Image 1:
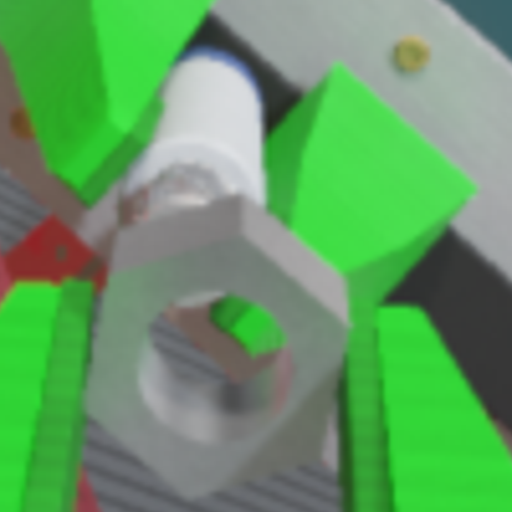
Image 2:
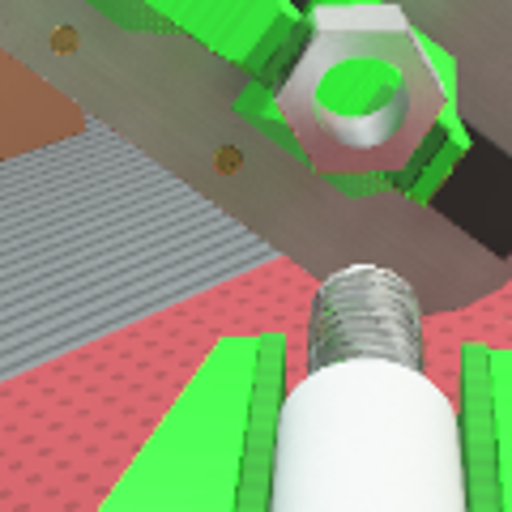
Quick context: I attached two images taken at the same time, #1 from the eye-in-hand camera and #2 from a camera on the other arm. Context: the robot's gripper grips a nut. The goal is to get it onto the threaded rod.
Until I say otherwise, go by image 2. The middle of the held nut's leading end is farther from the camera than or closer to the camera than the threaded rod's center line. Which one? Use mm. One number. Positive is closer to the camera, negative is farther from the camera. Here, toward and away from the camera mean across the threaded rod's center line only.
4.8
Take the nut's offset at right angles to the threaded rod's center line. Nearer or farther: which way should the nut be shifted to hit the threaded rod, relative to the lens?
Farther
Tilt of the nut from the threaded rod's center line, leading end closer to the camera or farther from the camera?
Closer
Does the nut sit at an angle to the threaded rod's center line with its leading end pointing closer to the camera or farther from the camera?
Closer
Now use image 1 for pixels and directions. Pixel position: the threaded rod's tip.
(185, 253)
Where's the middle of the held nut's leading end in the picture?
(217, 315)
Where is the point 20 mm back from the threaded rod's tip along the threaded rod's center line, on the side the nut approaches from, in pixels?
(177, 320)
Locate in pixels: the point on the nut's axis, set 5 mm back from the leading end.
(216, 345)
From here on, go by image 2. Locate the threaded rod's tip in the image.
(364, 312)
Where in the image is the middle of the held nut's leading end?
(361, 102)
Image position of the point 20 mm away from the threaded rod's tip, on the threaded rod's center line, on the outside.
(362, 195)
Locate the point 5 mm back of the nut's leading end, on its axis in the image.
(357, 85)
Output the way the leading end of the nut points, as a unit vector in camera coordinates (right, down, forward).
[0.04, 0.22, -0.98]
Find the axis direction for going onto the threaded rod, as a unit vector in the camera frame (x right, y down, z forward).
[-0.04, 0.31, -0.95]
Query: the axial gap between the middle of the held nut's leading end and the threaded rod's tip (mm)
30.9 mm
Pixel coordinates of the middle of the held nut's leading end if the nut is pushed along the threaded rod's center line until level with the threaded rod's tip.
(365, 265)
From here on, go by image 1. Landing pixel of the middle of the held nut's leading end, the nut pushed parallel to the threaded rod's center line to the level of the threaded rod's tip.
(222, 213)
